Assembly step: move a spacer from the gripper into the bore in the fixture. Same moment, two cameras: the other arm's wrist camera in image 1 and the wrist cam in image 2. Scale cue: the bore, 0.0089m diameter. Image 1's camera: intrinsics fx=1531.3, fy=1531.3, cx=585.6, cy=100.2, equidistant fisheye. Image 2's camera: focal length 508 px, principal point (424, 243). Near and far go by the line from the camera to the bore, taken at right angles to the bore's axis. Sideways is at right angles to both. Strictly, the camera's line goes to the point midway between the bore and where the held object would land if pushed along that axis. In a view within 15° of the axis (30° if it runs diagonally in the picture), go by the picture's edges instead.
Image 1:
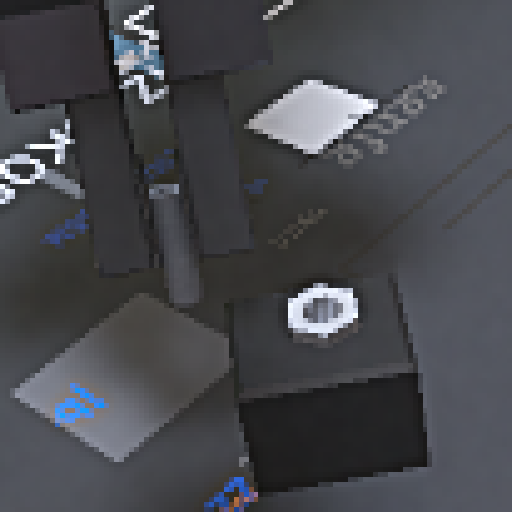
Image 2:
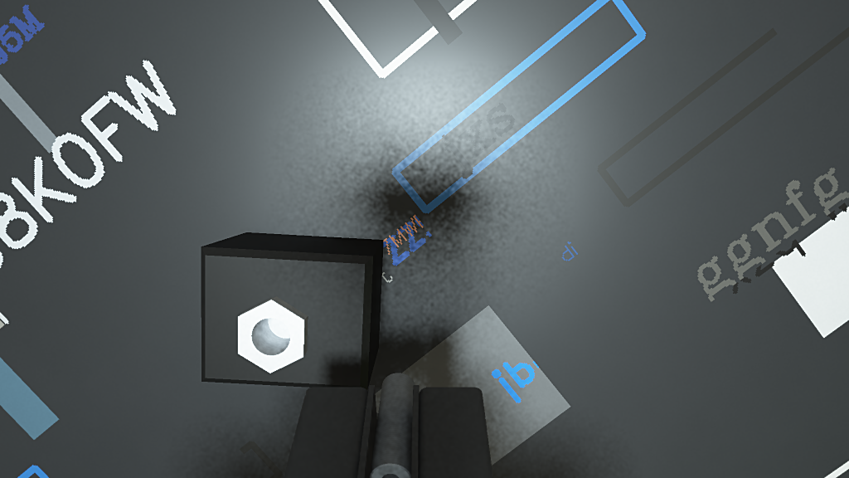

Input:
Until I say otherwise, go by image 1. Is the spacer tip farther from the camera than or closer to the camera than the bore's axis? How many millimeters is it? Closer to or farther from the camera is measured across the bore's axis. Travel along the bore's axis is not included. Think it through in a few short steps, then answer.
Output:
Image 1: leading end at (186, 297), bore at (322, 309)
Image 2: leading end at (398, 386), bore at (270, 336)
Let g be the gap along the axis, d the offset away from image 1's camera, and s the offset to the right in image 1
s ≈ -29.2 mm
In image 1 it looks 7.5 mm out along the axis: 0.76 g + 0.65 d + 0.04 s = 7.5
In image 2 it looks 28.6 mm across the axis (right is positive): 0.69 d - 0.73 s = 28.6
Solving: g = 2.4 mm, d = 10.6 mm
=> 10.6 mm farther
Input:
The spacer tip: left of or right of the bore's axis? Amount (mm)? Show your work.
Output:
Leading end at (186, 297), bore at (322, 309)
Gap along the axis ≈ 2.1 mm
Pushed straight in, it lands at (188, 304)
Its miss has a component of 129.9 px left
Scale that way ≈ 4.45 px/mm
Offset = 129.9 / 4.45 = 29.2 mm
=> 29.2 mm left
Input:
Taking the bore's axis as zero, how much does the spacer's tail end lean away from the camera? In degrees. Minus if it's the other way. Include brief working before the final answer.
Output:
If it were straight, the spacer would be seen about 51° from end-on
It's seen about 65° from end-on
Its tail end leans 65 - 51 = 14° farther from the camera, so its leading end points closer to the camera
=> 14
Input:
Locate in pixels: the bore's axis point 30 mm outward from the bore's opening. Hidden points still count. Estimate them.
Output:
(304, 202)
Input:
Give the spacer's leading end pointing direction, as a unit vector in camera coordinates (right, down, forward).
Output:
[0.09, 0.93, 0.35]
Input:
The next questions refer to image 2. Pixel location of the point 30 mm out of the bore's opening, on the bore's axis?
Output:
(217, 392)
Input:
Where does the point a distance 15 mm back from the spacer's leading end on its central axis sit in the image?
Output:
(394, 434)
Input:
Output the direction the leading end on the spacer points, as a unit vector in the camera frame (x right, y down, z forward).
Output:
[0.01, -0.37, 0.93]
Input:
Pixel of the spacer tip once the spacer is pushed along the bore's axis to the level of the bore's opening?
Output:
(399, 383)
